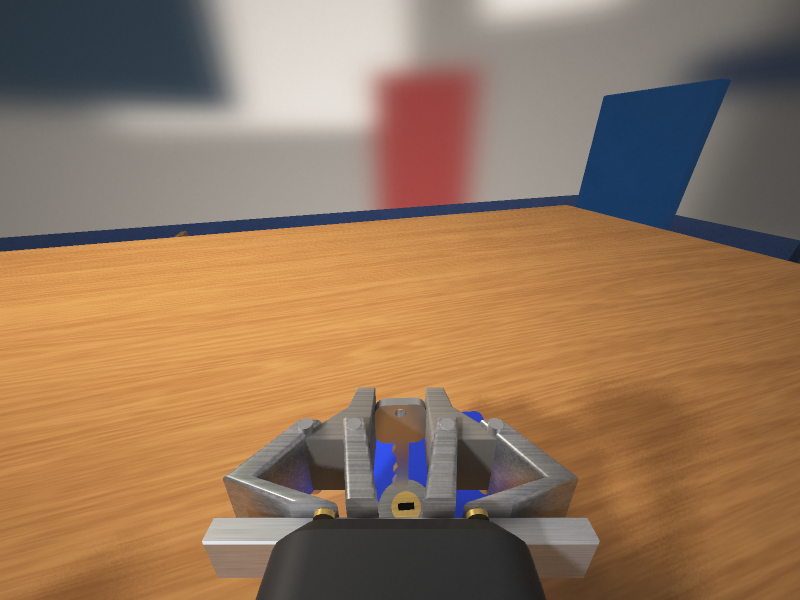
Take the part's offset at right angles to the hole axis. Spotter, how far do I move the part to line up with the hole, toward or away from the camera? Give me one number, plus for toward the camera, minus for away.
+4 mm

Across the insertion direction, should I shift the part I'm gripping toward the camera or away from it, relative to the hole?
I should shift it toward the camera.

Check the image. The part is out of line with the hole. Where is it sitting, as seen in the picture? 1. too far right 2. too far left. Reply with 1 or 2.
2

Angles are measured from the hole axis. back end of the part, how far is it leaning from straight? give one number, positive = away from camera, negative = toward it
+4°

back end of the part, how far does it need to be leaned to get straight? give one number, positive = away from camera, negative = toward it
-4°
